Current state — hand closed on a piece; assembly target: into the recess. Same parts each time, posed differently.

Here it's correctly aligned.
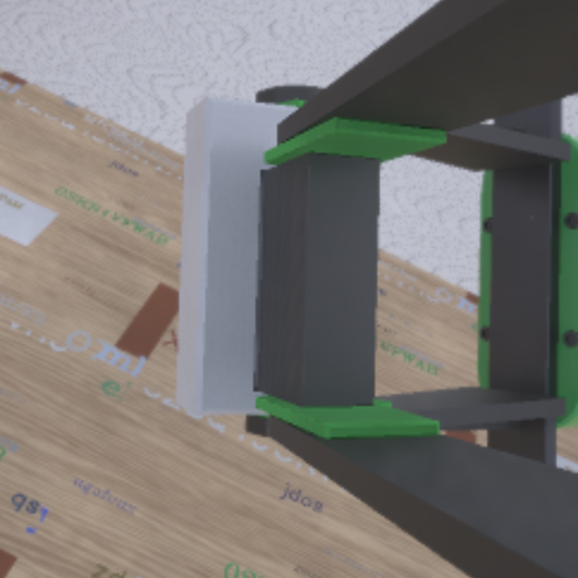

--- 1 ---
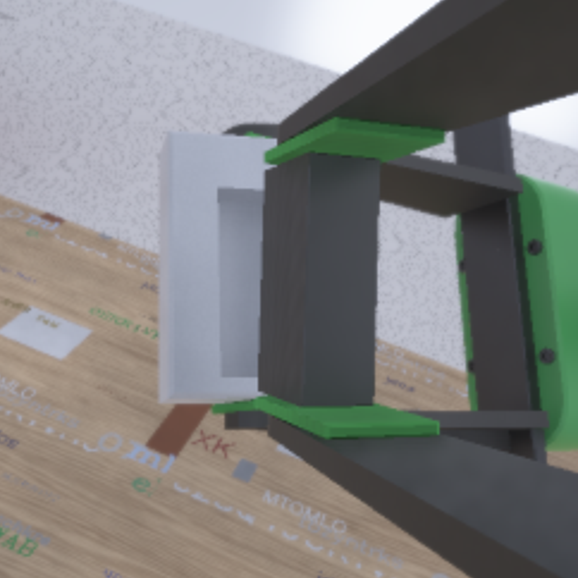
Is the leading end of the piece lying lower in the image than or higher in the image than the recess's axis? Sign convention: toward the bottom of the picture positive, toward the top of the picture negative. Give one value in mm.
+5
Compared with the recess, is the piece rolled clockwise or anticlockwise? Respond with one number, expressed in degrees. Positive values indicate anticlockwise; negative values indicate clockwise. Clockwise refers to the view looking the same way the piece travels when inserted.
0
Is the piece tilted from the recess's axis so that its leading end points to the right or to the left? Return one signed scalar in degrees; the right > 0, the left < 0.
-5
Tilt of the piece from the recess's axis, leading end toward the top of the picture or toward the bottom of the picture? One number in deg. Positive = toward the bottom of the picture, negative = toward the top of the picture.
-12
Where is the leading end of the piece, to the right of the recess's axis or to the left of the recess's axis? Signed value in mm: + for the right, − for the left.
+3
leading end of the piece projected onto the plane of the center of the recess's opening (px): [262, 304]

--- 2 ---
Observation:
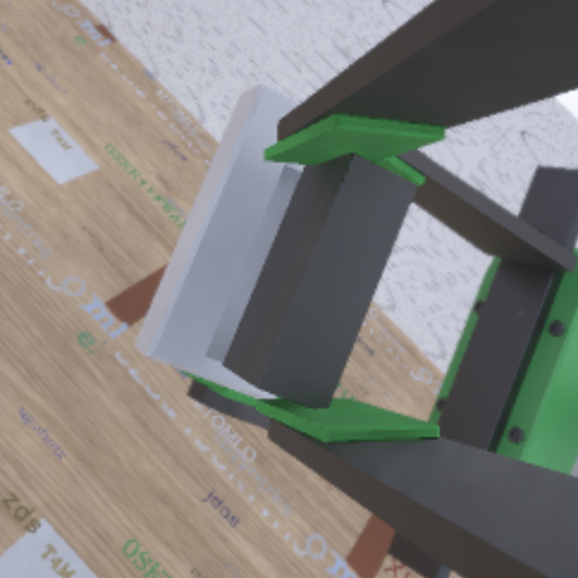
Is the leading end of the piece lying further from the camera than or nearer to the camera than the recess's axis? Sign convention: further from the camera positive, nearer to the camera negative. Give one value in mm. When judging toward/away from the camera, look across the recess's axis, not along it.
0
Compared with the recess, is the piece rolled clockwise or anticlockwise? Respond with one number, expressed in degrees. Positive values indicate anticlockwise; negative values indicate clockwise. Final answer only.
0
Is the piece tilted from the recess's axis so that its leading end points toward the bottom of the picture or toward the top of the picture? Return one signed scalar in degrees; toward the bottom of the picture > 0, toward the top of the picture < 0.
0
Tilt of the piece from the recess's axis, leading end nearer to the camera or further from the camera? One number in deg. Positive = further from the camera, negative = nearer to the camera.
0
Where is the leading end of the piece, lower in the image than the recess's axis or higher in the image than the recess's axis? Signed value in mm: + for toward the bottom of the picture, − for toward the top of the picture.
0
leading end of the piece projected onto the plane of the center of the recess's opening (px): [274, 272]

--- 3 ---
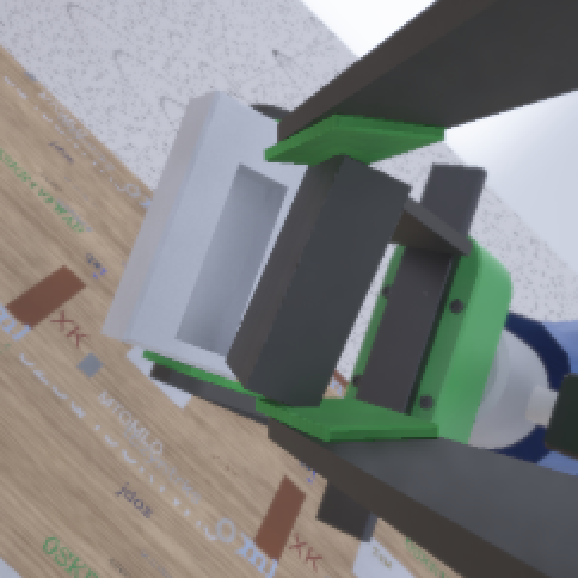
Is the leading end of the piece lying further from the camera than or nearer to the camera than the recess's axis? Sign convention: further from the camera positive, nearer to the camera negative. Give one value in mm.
-1
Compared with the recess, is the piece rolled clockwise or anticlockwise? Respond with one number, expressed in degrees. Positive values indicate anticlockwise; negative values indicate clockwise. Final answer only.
0
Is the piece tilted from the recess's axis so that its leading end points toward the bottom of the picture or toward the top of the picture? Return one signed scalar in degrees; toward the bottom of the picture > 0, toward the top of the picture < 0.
-4
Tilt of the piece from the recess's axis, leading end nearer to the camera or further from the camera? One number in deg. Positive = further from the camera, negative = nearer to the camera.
+17
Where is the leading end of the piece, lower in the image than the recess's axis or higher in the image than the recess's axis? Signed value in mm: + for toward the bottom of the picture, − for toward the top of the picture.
+2
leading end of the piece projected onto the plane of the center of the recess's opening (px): [228, 268]

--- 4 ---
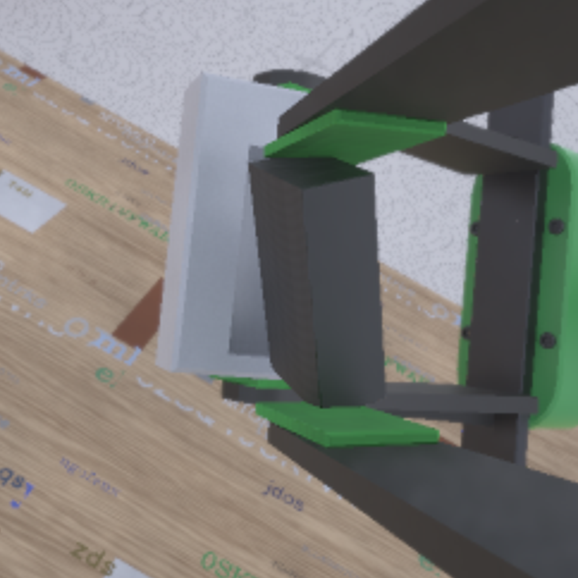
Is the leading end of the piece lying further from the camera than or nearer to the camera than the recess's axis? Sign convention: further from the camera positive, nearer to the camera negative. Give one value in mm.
0
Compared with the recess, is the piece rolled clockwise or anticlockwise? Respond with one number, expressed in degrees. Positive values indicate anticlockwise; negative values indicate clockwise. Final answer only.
+20
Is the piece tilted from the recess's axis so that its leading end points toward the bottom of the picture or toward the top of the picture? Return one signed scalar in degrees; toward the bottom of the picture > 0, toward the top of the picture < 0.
-19
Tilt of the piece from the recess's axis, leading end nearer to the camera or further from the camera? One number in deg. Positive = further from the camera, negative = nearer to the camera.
-3
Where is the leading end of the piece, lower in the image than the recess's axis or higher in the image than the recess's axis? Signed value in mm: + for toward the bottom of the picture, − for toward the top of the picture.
+2
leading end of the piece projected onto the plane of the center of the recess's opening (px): [273, 263]

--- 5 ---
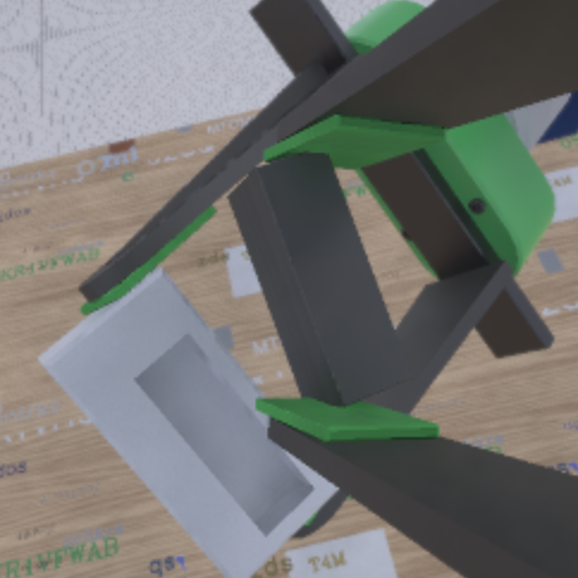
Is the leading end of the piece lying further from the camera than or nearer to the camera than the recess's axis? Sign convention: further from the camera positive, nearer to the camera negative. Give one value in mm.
+2
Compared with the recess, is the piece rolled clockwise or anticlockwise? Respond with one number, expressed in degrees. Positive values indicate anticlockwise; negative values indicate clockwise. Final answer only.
-20
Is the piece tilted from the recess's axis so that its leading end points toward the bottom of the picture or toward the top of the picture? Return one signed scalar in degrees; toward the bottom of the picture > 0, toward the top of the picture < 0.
+4
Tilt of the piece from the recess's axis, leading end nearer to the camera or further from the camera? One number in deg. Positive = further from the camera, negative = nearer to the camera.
+6
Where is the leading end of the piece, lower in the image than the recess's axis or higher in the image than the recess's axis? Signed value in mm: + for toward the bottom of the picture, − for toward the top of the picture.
-33
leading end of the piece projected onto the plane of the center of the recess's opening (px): [276, 287]

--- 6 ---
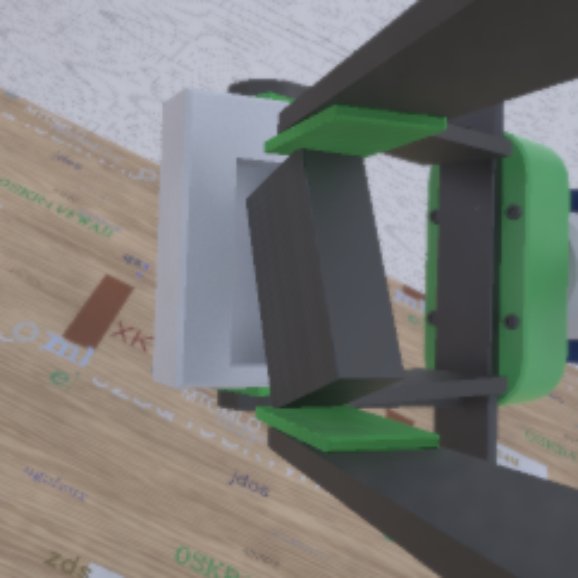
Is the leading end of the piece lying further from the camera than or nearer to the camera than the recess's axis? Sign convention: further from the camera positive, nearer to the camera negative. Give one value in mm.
-1
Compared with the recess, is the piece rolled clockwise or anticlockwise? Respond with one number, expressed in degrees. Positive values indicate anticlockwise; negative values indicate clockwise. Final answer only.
0
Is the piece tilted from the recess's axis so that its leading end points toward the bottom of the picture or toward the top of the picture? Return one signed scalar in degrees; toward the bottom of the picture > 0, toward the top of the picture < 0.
+20
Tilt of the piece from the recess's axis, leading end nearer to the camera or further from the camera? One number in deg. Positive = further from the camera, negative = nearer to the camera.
-4
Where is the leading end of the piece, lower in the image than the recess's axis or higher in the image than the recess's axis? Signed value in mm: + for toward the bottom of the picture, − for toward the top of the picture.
+8
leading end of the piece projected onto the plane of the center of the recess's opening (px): [261, 300]

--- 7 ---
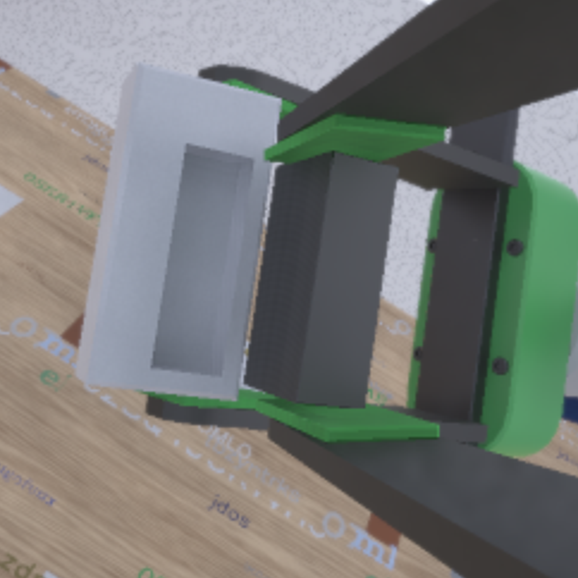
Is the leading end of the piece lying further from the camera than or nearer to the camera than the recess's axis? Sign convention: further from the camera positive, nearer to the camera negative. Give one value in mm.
+17
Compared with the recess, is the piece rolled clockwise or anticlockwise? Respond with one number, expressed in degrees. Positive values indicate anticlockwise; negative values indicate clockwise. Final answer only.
0
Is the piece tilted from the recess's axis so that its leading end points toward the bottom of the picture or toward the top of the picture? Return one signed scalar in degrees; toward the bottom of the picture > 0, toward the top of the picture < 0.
-1
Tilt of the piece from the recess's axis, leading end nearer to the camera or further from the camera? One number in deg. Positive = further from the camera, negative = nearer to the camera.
-3
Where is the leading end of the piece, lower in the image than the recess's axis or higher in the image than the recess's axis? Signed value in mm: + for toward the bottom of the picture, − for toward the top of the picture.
+4
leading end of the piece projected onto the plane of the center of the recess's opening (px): [283, 279]
